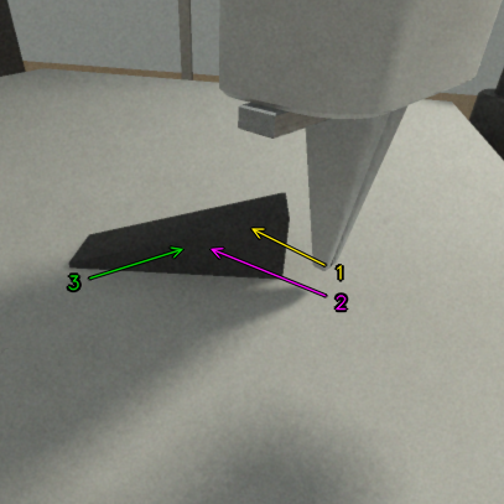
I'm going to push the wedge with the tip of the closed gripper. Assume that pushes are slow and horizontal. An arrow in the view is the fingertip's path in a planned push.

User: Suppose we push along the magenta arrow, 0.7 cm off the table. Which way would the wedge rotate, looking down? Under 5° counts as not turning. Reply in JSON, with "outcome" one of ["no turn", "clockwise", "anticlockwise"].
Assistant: {"outcome": "anticlockwise"}
